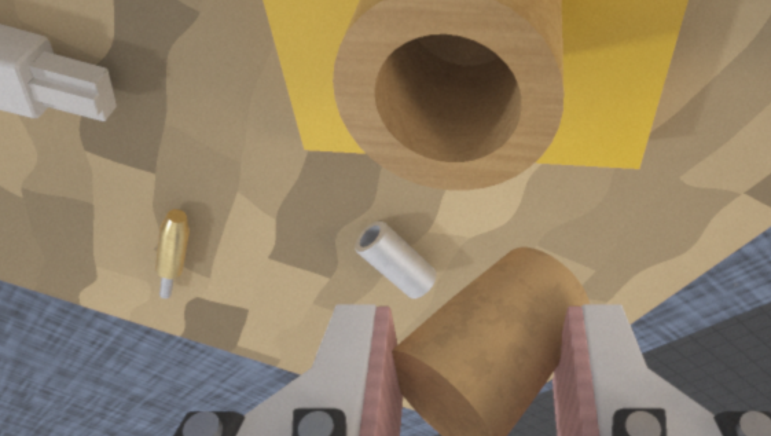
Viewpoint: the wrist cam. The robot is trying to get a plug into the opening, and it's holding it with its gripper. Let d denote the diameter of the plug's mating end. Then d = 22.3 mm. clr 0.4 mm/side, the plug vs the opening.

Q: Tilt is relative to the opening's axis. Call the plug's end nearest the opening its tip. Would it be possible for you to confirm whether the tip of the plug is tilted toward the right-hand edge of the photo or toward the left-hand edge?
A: It is tilted toward the right-hand edge.
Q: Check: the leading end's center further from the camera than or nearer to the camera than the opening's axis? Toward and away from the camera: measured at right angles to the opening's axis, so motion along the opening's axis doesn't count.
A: Further
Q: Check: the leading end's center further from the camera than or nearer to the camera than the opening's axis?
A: Further
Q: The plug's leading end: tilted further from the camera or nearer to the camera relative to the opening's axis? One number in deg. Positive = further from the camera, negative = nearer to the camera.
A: -1
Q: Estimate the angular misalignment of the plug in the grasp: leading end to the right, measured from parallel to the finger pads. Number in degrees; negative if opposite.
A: +39
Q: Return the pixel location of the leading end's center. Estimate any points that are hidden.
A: (545, 289)
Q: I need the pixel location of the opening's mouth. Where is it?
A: (448, 104)
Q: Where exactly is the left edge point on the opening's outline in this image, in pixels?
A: (375, 99)
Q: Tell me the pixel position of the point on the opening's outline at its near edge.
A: (446, 34)
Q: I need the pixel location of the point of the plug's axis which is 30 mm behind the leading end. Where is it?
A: (441, 401)
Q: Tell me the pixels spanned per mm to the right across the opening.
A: 6.3
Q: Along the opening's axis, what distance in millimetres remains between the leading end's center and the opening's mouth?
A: 9.5 mm
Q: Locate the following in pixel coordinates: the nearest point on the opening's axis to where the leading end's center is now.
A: (441, 142)
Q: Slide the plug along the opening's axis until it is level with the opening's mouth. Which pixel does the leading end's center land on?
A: (545, 252)
